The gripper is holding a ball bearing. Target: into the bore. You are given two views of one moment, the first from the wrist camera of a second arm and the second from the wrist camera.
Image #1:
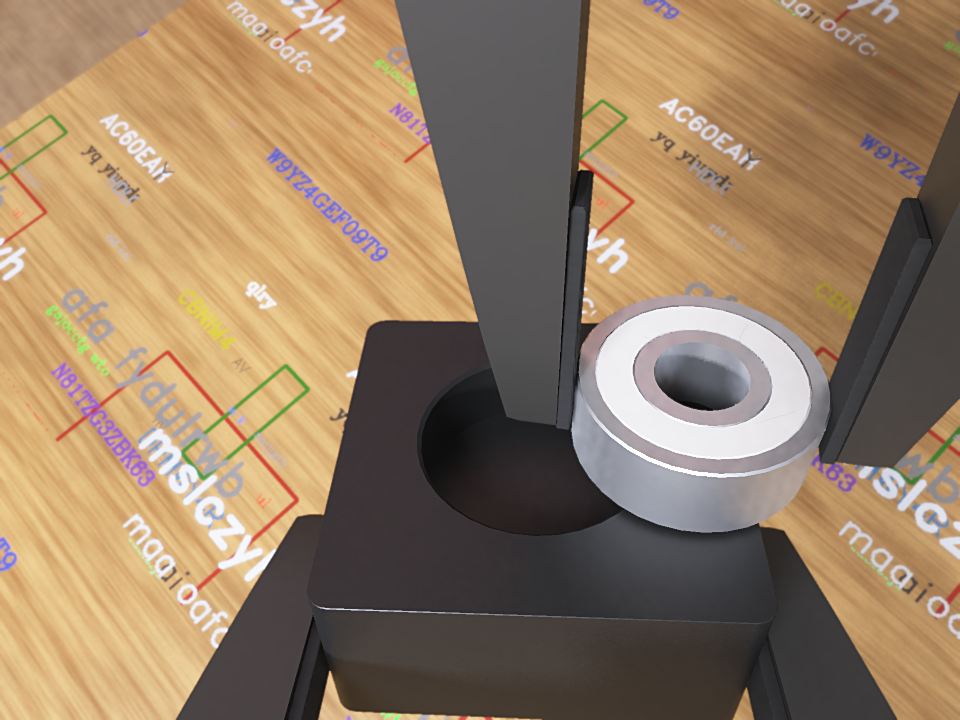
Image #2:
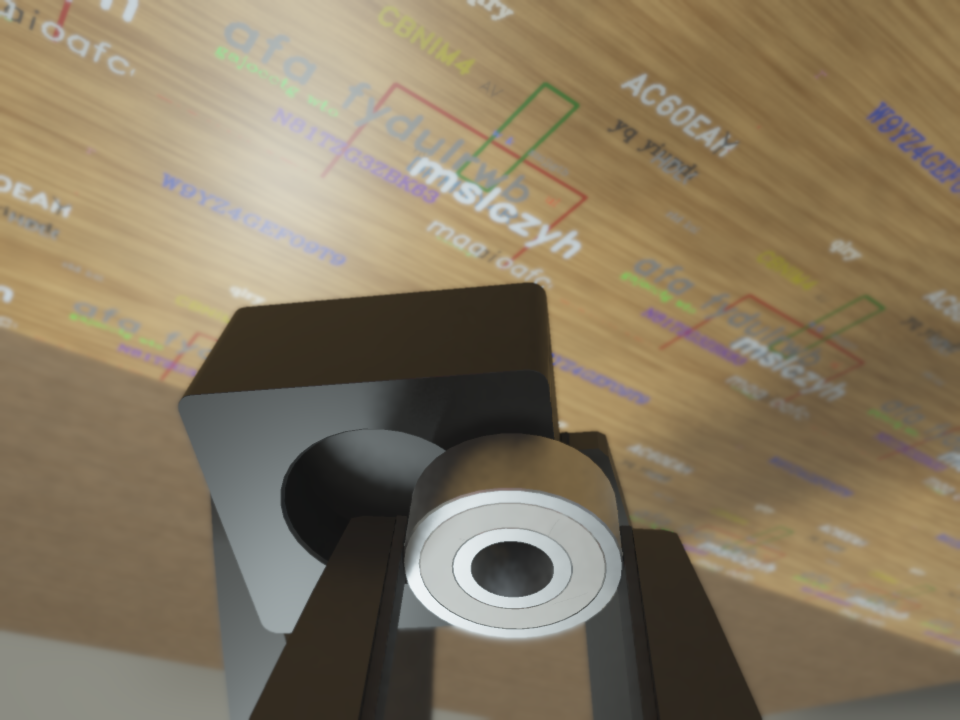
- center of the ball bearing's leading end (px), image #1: [687, 433]
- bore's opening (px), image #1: [535, 436]
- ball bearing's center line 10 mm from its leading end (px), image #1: [699, 385]
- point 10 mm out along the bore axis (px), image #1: [537, 387]
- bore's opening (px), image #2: [383, 511]
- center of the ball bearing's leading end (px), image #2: [513, 512]
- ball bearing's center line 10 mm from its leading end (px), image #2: [512, 559]
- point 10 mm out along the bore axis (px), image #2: [373, 556]
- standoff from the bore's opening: 1.6 mm
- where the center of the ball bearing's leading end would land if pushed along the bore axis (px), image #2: [513, 505]
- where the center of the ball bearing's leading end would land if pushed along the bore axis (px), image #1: [686, 441]
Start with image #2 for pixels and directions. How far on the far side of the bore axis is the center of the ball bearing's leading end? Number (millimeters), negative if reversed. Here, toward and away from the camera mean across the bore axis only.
-5.1
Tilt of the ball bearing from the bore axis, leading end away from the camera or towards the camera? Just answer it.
towards
